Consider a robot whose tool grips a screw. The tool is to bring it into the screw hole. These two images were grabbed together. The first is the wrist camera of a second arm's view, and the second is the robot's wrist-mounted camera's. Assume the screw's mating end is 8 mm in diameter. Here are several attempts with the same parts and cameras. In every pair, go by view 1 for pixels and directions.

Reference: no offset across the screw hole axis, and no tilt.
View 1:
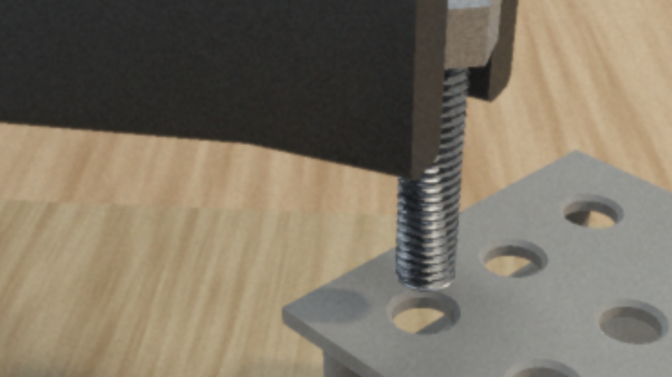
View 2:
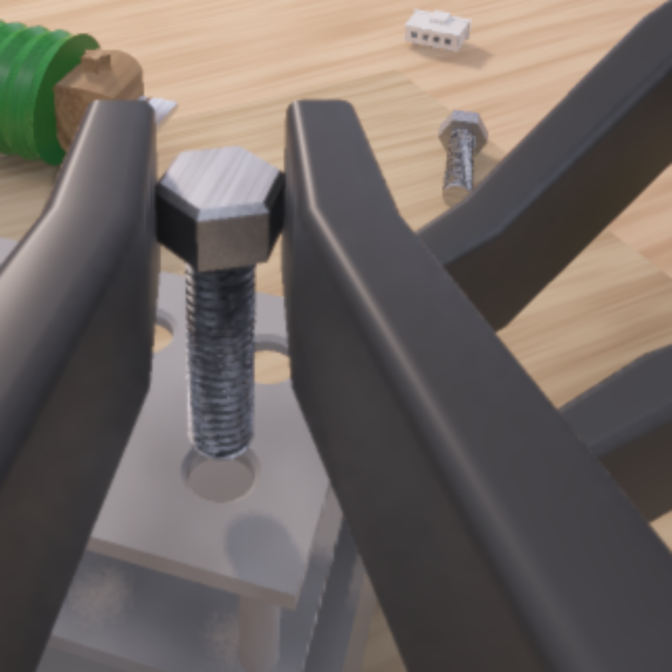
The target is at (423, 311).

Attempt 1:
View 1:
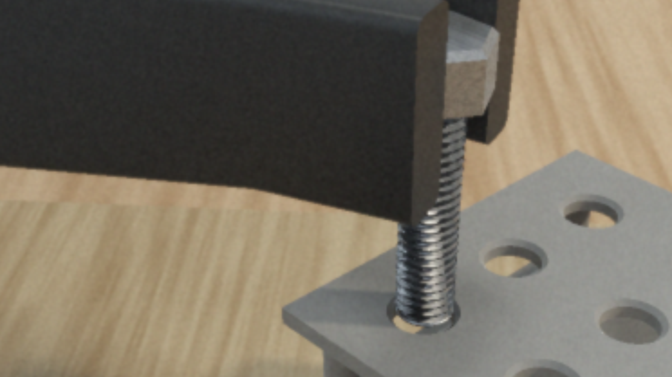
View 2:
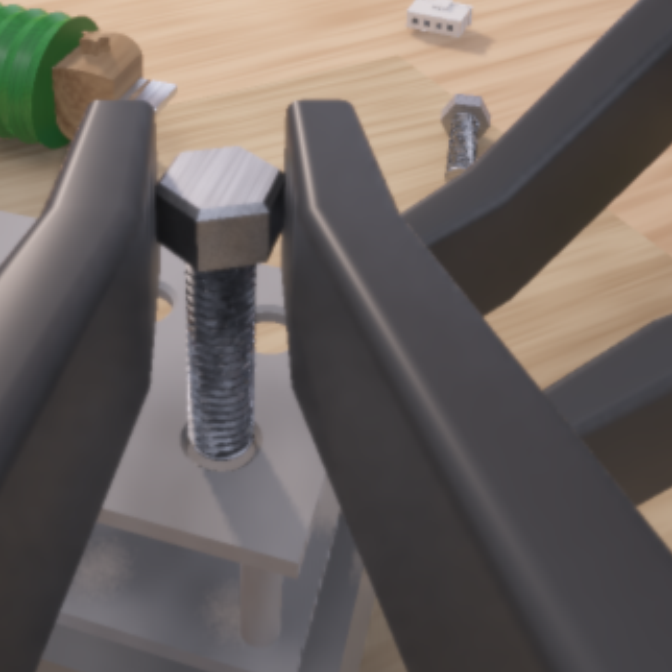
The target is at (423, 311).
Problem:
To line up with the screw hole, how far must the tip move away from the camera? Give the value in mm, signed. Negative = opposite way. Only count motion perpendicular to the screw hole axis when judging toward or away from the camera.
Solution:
0.0

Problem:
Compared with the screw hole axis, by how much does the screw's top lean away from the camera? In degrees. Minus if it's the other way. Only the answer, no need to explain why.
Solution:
0.1

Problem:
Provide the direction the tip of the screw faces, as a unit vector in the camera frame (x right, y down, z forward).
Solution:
[-0.03, 0.74, 0.68]

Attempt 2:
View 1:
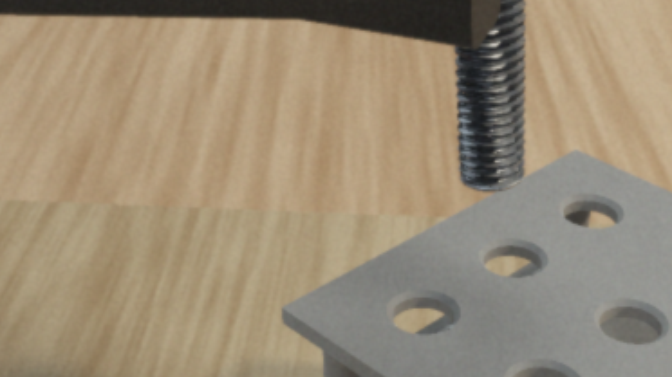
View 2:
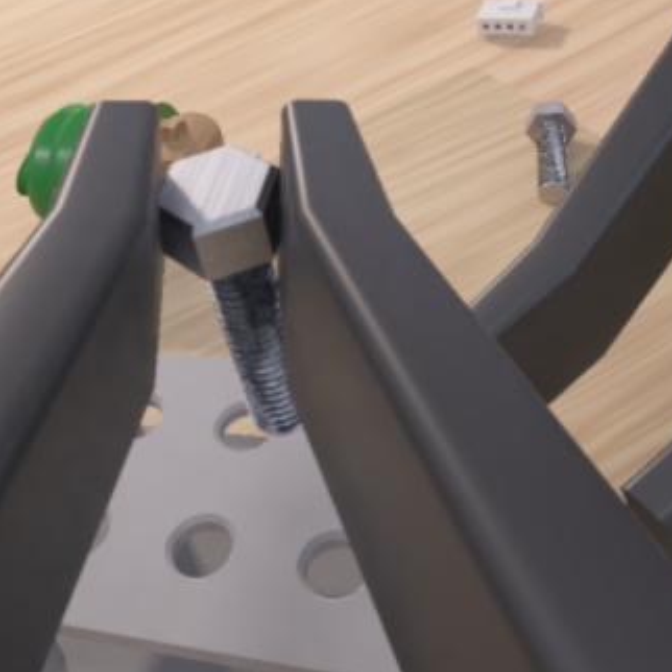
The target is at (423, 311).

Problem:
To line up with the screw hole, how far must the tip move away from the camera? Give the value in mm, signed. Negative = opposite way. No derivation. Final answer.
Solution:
0.4

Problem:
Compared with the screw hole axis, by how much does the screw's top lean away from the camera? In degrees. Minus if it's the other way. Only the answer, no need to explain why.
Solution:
2.2

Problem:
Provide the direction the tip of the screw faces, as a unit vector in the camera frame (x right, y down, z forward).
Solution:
[0.06, 0.76, 0.64]

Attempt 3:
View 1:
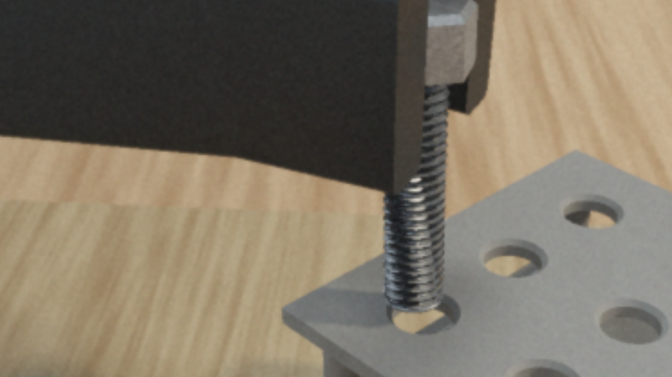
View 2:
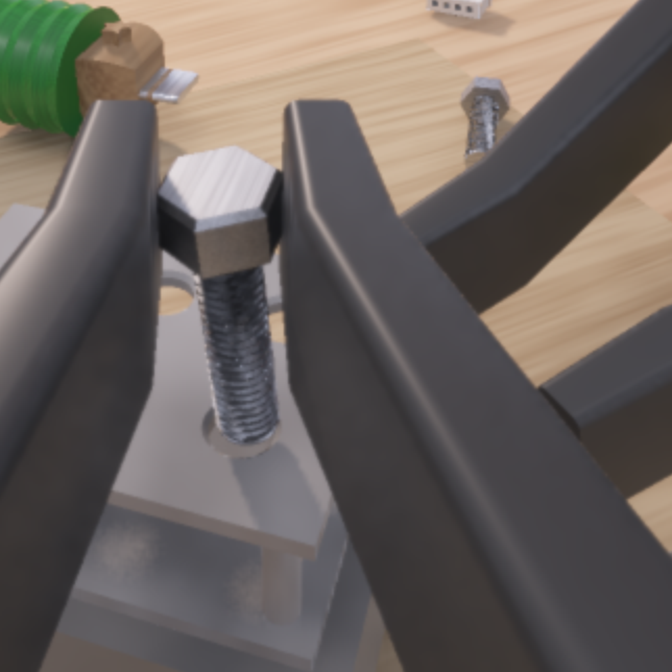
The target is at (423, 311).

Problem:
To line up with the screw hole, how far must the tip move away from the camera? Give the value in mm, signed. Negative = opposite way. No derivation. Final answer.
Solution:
0.3

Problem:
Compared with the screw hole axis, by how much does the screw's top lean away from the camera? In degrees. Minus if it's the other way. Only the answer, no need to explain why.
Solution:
5.0

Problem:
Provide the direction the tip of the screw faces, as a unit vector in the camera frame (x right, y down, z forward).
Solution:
[-0.01, 0.79, 0.61]
